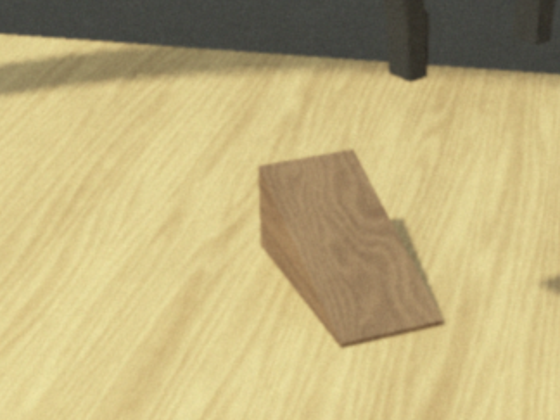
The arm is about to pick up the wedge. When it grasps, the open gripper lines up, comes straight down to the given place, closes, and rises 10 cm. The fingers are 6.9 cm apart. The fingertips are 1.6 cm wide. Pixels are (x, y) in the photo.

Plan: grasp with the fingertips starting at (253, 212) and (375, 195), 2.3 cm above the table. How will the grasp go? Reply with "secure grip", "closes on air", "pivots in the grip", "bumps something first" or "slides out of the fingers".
secure grip
